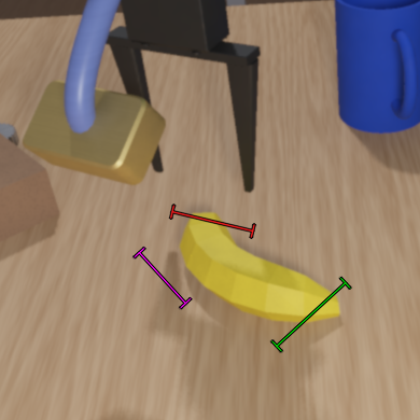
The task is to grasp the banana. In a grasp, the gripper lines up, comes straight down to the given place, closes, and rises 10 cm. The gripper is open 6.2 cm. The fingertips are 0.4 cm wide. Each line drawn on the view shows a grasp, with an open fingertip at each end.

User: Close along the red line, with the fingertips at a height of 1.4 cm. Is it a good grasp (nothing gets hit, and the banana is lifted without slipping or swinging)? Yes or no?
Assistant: No
